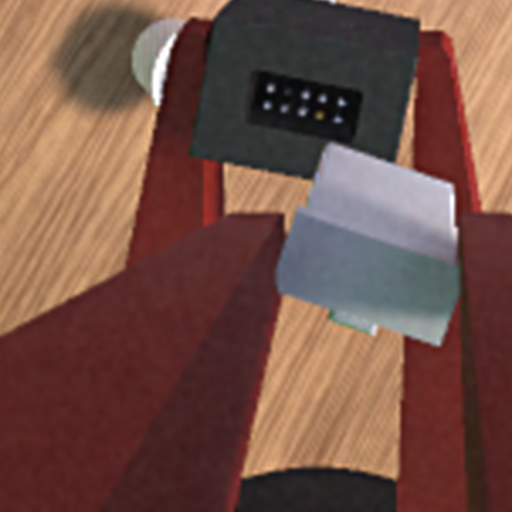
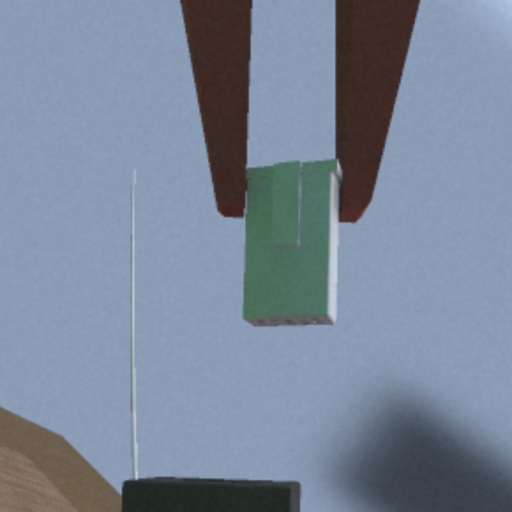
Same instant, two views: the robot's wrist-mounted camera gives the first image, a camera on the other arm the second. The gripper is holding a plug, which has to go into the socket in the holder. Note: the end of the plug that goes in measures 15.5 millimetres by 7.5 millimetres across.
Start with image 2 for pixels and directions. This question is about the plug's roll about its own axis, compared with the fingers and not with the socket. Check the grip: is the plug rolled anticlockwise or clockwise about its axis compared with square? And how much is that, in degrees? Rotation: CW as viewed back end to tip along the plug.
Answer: 20° clockwise

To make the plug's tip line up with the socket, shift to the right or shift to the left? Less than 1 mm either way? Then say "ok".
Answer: Left

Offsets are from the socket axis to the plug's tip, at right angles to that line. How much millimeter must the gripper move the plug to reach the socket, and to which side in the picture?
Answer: 12 mm to the left

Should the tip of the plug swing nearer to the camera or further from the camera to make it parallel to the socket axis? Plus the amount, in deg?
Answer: 0°

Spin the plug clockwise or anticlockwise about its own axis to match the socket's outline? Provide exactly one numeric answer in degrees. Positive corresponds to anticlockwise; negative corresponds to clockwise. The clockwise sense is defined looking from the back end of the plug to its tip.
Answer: 8

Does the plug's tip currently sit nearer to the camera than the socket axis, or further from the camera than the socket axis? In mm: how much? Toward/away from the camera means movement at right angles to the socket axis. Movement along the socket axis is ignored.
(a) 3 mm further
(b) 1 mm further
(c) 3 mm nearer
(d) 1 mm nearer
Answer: c
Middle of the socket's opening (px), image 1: (302, 106)
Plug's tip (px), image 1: (380, 192)
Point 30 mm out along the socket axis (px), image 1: (275, 169)
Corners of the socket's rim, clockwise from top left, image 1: (251, 68), (364, 91), (353, 145), (241, 122)
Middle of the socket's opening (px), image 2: (217, 480)
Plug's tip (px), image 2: (289, 321)
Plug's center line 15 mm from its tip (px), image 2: (291, 238)
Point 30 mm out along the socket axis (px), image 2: (222, 315)
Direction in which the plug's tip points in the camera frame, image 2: [-0.03, 1.00, -0.04]
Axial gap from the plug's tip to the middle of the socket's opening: 29 mm
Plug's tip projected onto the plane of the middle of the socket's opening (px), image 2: (285, 483)
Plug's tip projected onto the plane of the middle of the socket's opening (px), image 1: (389, 129)
